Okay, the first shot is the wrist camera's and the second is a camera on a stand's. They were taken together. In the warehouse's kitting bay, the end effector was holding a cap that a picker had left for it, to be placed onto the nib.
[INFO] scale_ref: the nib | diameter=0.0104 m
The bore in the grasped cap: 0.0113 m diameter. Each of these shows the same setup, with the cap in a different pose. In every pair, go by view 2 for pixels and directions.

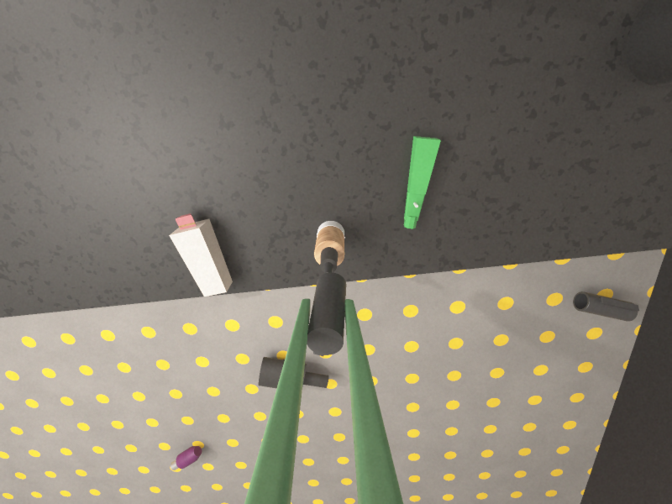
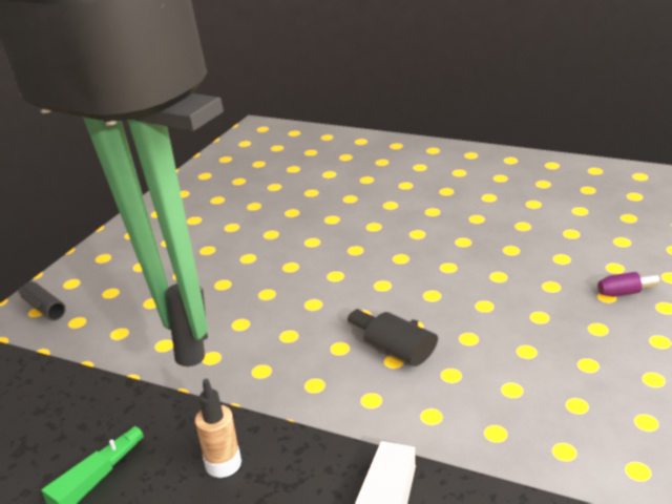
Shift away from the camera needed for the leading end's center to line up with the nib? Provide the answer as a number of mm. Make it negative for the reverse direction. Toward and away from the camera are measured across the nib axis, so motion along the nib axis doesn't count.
1.2

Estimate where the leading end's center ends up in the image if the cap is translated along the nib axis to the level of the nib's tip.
[195, 384]

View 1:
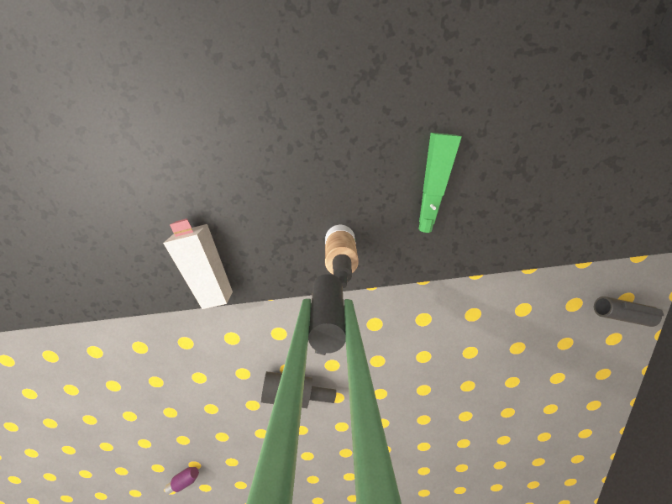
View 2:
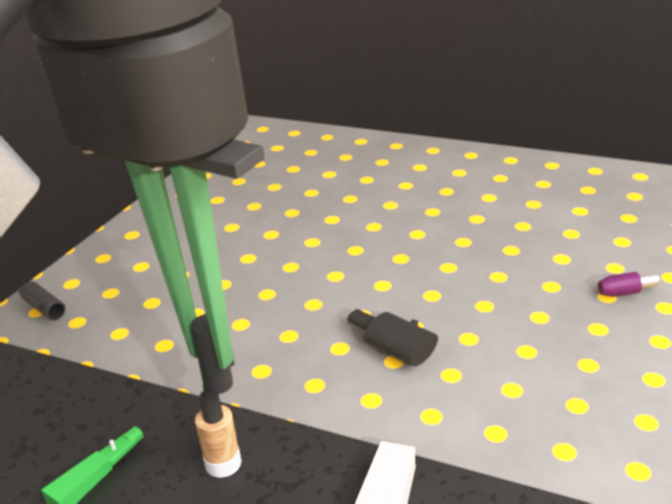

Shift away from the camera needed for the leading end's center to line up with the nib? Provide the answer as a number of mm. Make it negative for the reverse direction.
5.1

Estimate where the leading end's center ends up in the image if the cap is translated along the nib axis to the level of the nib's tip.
[218, 384]

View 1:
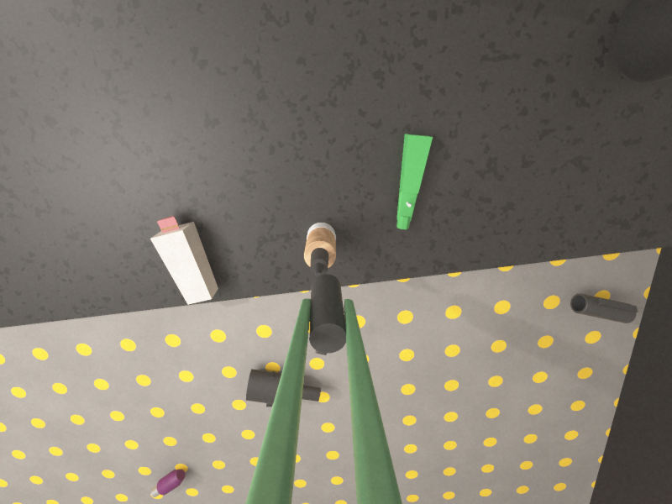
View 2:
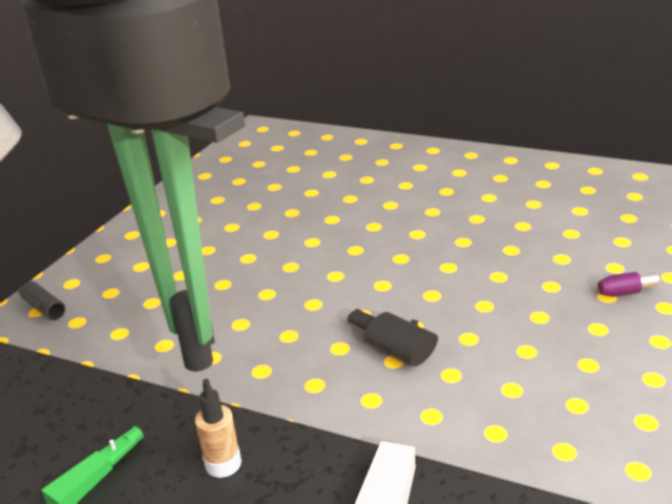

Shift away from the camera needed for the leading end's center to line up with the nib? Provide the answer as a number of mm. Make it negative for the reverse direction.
-4.0

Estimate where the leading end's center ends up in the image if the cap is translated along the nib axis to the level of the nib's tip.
[201, 376]

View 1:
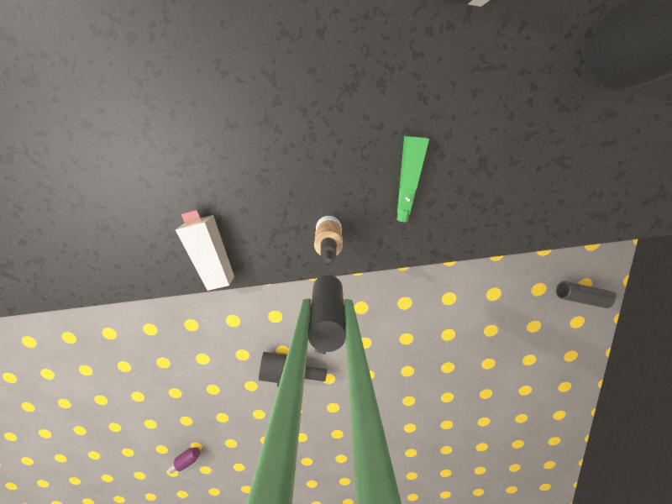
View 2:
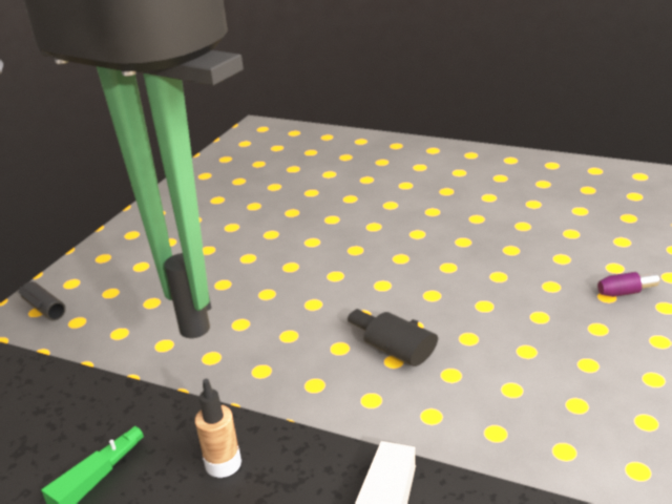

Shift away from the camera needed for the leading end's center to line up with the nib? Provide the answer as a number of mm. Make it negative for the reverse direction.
0.0

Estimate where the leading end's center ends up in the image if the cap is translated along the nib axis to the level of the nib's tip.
[205, 380]
